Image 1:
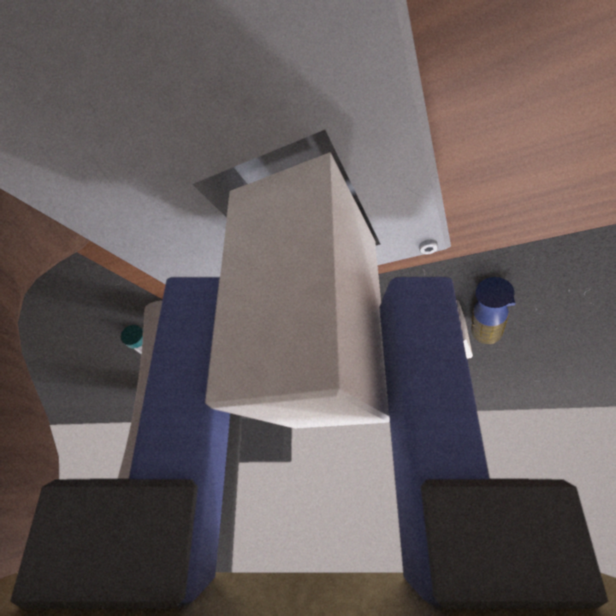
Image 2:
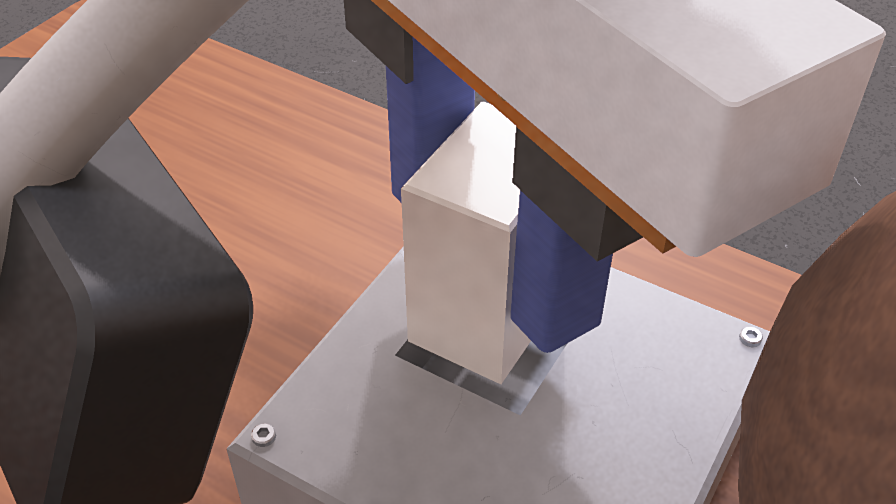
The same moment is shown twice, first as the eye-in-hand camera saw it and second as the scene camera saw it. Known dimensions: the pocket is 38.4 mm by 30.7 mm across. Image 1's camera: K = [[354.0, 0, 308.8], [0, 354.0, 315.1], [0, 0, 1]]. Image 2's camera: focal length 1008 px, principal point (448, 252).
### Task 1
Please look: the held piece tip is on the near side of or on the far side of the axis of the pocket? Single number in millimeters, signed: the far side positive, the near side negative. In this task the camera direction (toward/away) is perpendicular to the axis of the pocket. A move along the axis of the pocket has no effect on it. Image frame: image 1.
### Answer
-1.0
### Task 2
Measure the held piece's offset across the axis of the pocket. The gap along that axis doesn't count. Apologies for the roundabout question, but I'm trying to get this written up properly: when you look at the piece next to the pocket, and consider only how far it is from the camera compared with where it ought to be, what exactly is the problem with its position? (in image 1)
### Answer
It's too close to the camera
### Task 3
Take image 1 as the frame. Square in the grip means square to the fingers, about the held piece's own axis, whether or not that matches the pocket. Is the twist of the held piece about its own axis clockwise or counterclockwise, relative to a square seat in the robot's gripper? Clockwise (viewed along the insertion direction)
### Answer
counterclockwise
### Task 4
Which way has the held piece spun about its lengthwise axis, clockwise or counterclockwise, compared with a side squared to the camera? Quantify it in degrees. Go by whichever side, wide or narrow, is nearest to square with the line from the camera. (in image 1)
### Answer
25.0 deg counterclockwise
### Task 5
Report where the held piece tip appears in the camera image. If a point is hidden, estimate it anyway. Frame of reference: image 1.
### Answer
(309, 215)
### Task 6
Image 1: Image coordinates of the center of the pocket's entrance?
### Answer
(297, 217)
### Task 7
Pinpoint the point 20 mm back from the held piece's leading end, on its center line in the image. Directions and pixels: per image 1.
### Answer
(309, 290)
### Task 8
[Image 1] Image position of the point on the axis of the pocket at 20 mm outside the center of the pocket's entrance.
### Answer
(296, 291)
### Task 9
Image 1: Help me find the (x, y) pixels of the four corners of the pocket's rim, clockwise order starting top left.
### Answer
(191, 184), (325, 129), (381, 244), (281, 270)
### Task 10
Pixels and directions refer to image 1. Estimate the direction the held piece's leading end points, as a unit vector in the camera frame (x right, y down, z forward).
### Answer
[0.00, -0.91, 0.41]
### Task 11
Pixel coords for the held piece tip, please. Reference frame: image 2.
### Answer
(488, 317)
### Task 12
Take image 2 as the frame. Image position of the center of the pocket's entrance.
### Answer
(499, 324)
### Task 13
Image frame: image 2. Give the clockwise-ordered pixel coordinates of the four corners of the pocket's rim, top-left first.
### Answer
(481, 246), (598, 295), (520, 415), (394, 355)
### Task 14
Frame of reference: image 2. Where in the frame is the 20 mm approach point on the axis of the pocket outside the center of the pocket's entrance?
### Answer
(503, 262)
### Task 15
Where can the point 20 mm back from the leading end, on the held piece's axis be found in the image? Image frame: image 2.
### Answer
(491, 255)
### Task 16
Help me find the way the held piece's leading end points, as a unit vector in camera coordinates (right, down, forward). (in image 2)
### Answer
[0.00, 0.70, 0.71]
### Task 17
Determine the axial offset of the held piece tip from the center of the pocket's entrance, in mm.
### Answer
0.2
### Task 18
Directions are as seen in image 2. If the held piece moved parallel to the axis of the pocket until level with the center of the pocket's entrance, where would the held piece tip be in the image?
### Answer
(488, 318)
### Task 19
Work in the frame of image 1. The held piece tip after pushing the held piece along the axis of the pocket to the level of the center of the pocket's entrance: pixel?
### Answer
(309, 215)
